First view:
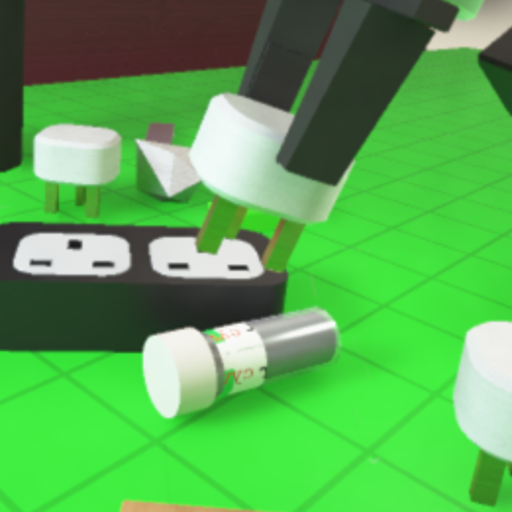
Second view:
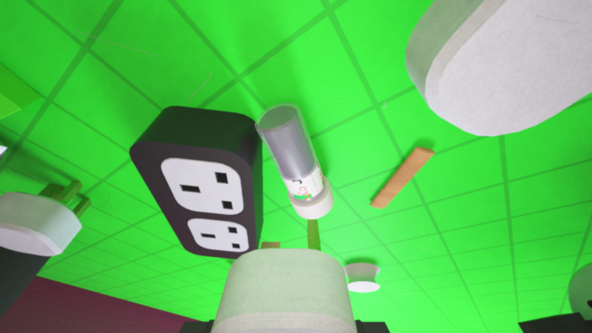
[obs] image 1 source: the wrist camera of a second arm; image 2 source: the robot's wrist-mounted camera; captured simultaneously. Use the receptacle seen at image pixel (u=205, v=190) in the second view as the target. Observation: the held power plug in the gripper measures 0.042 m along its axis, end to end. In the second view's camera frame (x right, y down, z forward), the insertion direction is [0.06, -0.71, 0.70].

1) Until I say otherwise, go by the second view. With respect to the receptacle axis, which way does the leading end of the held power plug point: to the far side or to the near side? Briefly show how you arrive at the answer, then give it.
If it were straight, the held power plug would be seen about 65° from end-on
It's seen about 48° from end-on
Its rear end leans 65 - 48 = 17° to the near side, so its leading end points to the far side
=> Far side
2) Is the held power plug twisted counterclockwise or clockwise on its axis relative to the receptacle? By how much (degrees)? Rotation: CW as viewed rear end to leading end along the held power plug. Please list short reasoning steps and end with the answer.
Across its leading end, its midline runs from (261, 244) to (315, 244)
Matched to the receptacle, that would run from (261, 242) to (315, 246)
So it's rolled about 6° counterclockwise
=> 6° counterclockwise
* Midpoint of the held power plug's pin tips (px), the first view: (230, 244)
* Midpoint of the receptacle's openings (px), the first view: (205, 256)
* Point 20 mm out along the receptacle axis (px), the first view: (209, 206)
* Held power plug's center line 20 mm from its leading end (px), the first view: (256, 187)
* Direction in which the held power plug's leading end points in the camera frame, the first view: [-0.37, 0.88, 0.30]
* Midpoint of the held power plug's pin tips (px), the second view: (288, 244)
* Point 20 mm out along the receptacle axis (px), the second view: (189, 226)
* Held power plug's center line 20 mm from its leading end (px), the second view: (287, 288)
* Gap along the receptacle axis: 23.5 mm
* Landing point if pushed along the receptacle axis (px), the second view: (292, 199)
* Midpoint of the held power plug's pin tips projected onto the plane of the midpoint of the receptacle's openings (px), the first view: (223, 312)
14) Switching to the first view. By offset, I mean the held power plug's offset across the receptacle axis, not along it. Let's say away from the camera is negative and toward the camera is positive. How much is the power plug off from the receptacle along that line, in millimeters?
+42.8 mm
